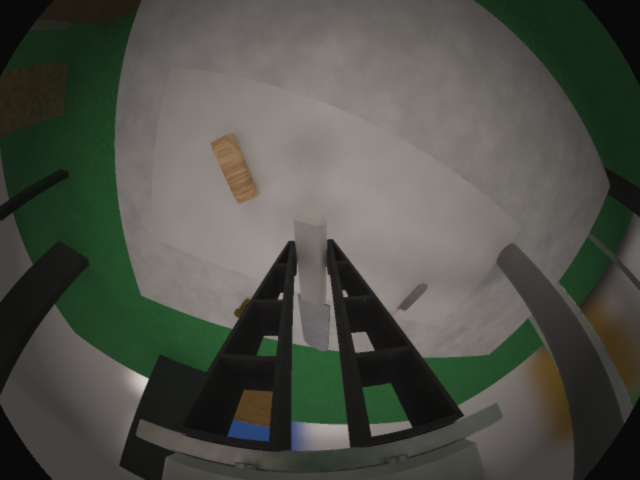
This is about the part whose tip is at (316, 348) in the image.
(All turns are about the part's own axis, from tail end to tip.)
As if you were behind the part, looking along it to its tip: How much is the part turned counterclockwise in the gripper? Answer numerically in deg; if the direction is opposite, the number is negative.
-30
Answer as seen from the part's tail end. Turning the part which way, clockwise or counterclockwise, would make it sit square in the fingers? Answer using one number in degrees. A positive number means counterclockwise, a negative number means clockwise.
30
